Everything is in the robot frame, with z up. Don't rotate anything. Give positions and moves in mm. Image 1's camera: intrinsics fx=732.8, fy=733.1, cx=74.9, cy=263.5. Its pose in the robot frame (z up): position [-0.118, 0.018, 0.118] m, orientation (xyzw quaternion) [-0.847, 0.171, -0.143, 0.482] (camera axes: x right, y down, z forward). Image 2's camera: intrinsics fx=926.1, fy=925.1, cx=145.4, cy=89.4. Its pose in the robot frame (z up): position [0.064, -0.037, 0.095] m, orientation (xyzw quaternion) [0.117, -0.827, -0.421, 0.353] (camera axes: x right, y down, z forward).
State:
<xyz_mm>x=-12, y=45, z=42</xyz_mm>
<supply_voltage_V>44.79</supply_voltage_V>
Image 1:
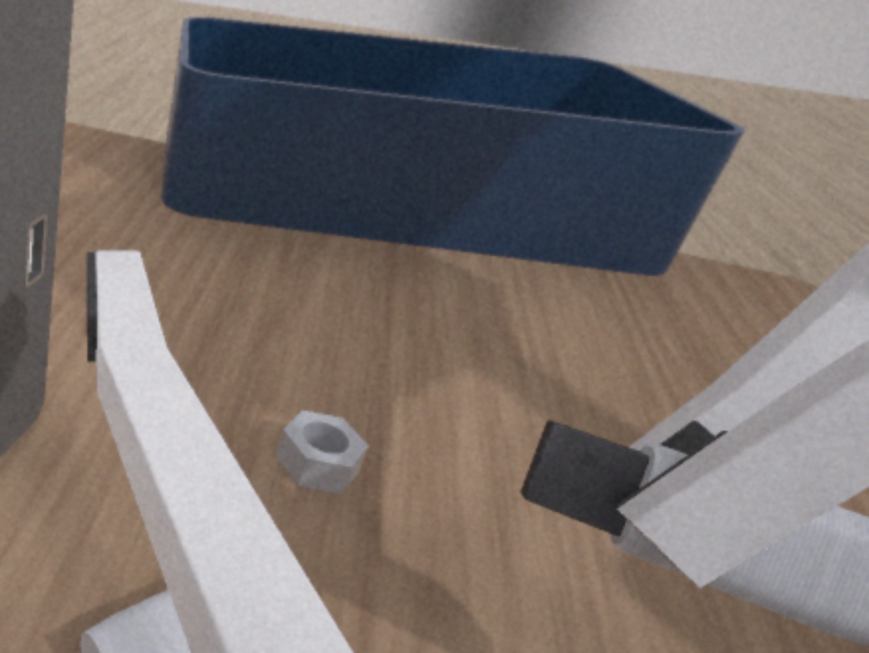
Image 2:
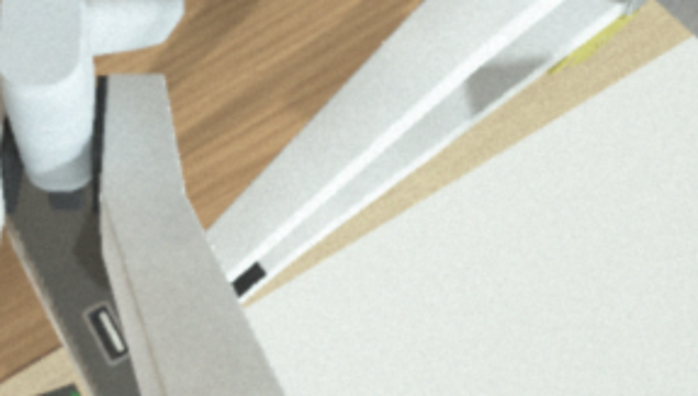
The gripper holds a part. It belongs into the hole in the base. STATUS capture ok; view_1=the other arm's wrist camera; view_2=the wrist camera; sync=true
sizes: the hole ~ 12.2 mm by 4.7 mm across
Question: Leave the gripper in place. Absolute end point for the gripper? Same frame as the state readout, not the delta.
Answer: x=-12, y=45, z=42
